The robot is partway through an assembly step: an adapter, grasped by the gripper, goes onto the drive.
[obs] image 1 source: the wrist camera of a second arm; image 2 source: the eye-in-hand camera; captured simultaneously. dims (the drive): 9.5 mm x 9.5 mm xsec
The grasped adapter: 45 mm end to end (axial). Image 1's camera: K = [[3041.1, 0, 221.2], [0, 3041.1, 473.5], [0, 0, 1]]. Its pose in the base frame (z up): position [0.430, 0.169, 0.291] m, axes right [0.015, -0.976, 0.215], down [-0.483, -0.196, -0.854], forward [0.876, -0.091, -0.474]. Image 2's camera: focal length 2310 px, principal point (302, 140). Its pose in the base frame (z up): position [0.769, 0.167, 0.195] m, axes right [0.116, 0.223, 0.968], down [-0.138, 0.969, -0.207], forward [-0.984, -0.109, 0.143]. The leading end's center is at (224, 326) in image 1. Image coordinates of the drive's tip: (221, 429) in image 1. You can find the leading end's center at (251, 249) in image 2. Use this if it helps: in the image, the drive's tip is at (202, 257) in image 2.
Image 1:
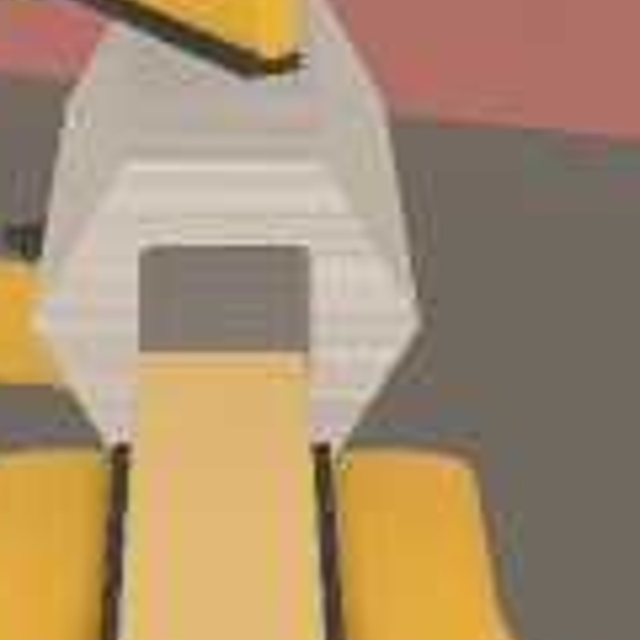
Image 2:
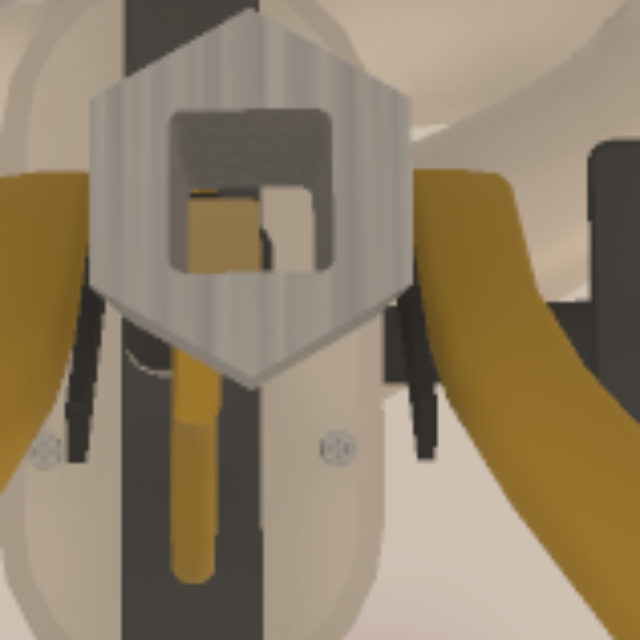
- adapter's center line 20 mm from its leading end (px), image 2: (250, 227)
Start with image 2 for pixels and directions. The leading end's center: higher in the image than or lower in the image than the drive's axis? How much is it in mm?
0.2 mm higher
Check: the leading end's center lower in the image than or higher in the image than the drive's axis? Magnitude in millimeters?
0.2 mm higher
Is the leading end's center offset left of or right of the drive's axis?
right
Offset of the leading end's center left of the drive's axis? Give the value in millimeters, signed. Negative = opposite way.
-3.8
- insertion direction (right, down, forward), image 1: [0.00, 0.42, -0.91]
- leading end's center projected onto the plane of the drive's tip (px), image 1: (225, 366)
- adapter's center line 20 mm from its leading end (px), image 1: (225, 215)
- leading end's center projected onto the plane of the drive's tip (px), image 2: (249, 254)
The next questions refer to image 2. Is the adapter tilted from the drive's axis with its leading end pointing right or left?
right
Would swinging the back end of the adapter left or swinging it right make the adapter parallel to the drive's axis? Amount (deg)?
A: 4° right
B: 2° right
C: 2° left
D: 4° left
B
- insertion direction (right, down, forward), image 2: [-0.05, 0.12, 0.99]
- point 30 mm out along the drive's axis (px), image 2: (205, 225)
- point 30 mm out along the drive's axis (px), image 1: (221, 240)
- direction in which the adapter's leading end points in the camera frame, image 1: [0.00, 0.40, -0.92]
